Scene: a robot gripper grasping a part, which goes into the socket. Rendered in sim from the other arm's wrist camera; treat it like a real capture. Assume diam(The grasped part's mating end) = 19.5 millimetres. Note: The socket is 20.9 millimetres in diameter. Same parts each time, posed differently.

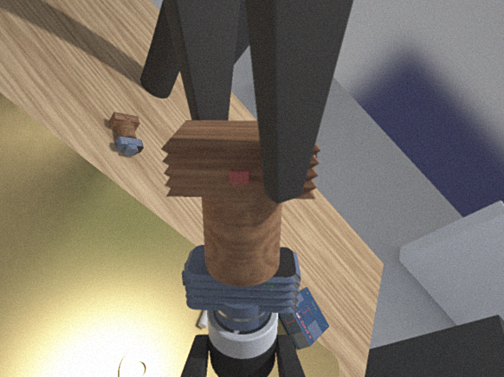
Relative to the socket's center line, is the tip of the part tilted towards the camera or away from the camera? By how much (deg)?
0.0 deg

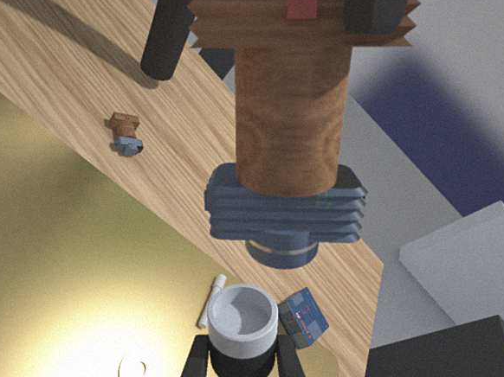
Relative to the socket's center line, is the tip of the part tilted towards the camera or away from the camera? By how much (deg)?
0.0 deg

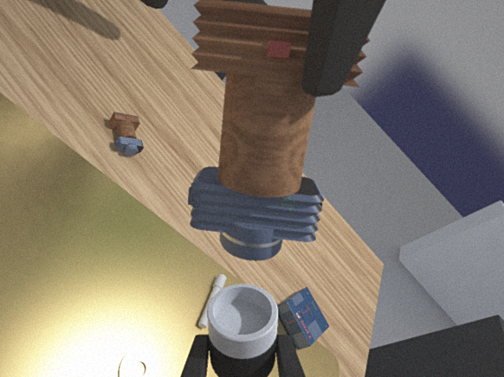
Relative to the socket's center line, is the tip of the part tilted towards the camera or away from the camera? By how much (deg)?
towards, 3.8 deg

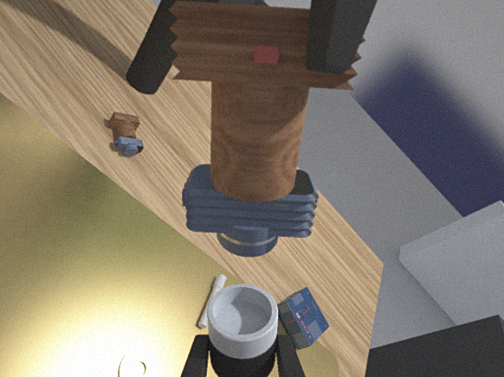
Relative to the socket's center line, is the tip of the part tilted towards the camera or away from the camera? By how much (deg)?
away, 4.9 deg

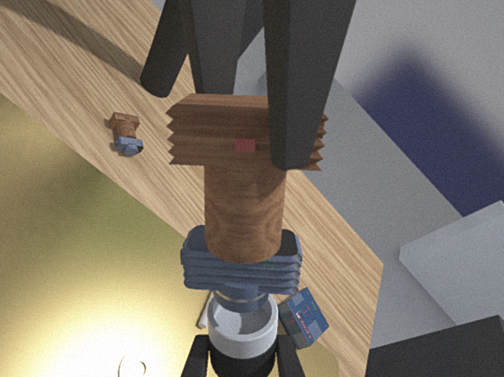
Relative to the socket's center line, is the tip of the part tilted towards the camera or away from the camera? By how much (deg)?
towards, 1.2 deg

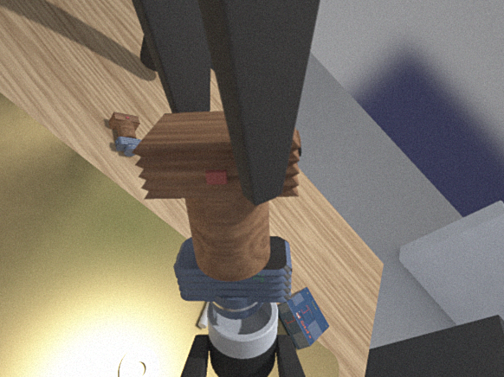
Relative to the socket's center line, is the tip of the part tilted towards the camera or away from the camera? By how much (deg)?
away, 6.2 deg
